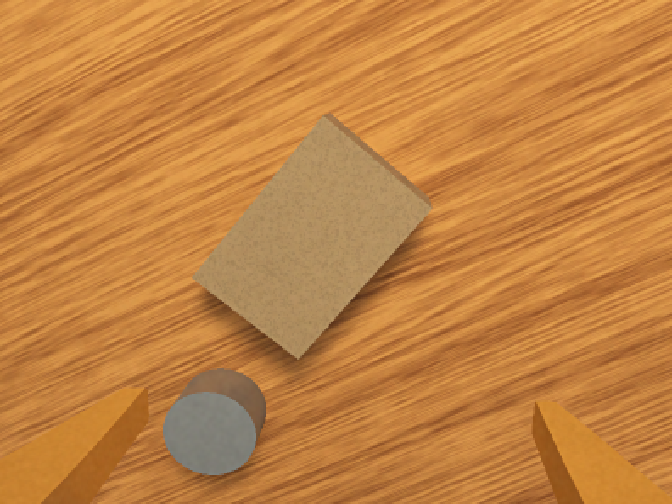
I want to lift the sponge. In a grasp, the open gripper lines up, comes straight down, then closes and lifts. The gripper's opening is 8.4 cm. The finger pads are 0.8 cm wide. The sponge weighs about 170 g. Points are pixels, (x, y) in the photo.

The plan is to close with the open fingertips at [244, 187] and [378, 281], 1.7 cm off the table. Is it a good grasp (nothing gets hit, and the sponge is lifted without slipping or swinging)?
Yes.
